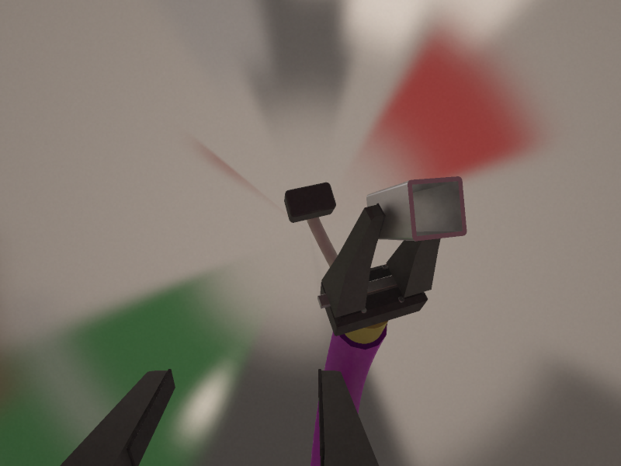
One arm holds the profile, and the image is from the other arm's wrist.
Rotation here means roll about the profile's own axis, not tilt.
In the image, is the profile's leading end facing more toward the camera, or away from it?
Toward
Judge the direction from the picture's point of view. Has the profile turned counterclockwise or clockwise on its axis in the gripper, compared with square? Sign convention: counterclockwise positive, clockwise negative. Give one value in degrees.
-8
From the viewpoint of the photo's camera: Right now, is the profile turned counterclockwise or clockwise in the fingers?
Clockwise
